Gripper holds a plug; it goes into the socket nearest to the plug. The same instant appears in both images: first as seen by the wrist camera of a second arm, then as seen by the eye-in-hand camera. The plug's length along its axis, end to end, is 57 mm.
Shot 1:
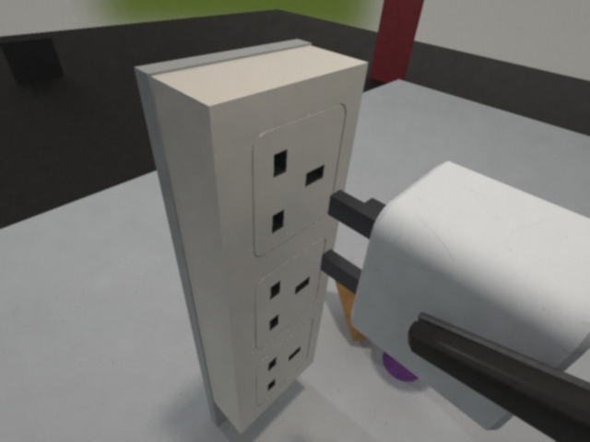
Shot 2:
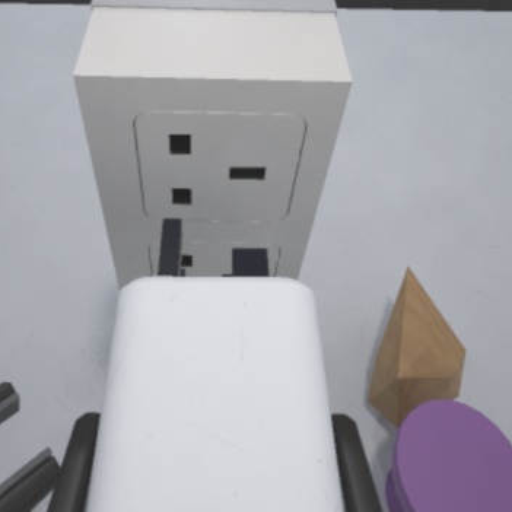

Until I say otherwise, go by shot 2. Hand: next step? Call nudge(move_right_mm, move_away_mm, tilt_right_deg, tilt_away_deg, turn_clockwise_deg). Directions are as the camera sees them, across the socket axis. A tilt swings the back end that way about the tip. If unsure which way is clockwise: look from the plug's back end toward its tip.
nudge(0.2, -2.0, 0, 0, 1)
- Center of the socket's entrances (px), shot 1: [299, 183]
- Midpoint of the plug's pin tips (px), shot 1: [348, 217]
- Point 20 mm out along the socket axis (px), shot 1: [348, 211]
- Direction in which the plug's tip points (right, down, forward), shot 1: [-0.72, -0.47, 0.51]
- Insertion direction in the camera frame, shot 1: [-0.72, -0.47, 0.51]
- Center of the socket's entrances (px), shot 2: [218, 172]
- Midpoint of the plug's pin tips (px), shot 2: [216, 250]
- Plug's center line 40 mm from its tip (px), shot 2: [215, 464]
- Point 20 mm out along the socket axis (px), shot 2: [217, 244]
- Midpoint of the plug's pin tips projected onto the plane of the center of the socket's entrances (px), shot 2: [217, 177]
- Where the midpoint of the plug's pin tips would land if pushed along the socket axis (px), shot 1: [299, 188]
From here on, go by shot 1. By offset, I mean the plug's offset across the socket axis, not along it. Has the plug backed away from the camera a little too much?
Yes
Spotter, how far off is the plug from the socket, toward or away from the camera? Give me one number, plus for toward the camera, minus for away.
-1.2 mm
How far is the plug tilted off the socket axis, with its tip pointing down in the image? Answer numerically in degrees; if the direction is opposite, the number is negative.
0
